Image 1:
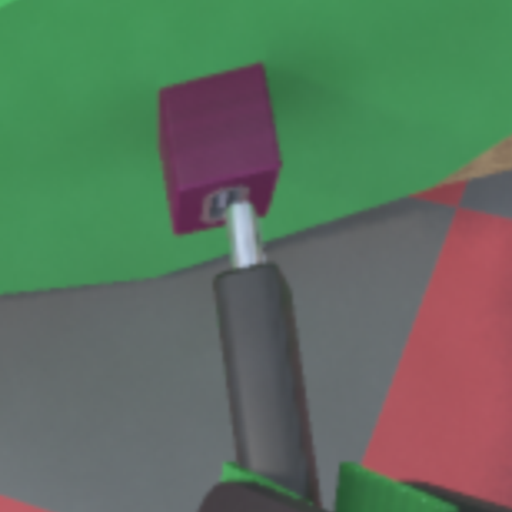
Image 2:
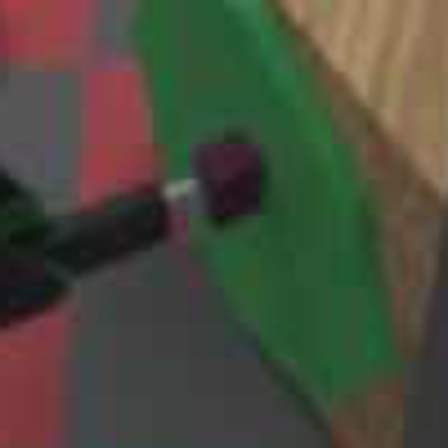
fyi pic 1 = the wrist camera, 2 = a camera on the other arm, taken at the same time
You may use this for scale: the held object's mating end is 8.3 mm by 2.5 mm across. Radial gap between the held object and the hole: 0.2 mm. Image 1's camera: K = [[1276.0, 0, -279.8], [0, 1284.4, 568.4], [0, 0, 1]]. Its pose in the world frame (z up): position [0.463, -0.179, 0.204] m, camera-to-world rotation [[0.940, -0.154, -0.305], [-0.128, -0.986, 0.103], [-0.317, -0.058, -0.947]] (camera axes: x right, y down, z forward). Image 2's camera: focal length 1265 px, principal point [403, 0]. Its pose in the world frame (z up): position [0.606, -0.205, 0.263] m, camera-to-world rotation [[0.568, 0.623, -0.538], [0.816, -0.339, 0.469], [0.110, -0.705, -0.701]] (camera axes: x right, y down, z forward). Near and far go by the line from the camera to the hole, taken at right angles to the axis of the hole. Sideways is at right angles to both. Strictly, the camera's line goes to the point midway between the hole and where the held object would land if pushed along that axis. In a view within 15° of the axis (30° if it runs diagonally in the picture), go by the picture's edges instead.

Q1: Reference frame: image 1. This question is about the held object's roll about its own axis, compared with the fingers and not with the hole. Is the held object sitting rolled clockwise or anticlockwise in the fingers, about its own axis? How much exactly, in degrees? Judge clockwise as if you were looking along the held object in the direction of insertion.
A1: Anticlockwise, 30.6 degrees

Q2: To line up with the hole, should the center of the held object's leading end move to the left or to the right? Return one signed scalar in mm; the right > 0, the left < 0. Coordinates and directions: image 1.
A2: -1

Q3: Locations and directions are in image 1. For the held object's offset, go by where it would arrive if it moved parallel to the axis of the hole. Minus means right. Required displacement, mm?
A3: 1 mm

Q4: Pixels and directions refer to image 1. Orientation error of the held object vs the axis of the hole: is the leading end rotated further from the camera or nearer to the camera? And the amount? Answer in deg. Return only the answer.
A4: Further, 1.7 degrees

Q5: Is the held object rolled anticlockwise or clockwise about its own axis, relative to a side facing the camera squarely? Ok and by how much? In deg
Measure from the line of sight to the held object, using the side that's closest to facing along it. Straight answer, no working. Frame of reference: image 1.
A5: Anticlockwise, 6.3 degrees

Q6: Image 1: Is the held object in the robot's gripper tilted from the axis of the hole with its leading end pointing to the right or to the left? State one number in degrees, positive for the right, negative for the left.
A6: 1.8

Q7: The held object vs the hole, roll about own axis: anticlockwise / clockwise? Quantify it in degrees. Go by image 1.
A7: Anticlockwise, 12.3 degrees
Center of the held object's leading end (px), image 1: [242, 214]
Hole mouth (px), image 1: [224, 204]
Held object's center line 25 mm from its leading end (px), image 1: [276, 456]
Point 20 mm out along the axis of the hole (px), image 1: [257, 394]
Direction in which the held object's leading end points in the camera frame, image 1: [-0.09, -0.99, 0.12]
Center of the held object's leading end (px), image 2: [198, 194]
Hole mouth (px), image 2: [203, 190]
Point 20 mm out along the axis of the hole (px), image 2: [106, 235]
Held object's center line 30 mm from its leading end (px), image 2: [44, 257]
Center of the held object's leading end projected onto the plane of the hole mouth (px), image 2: [207, 190]
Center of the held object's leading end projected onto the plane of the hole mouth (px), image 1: [239, 196]
